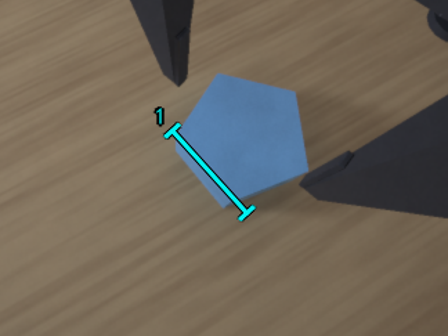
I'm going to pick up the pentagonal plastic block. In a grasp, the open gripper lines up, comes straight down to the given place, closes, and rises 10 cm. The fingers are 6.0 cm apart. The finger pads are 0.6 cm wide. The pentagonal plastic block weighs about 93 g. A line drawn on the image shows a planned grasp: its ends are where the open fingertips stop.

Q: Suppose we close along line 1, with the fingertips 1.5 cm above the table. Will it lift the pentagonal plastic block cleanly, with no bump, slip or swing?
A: Yes.
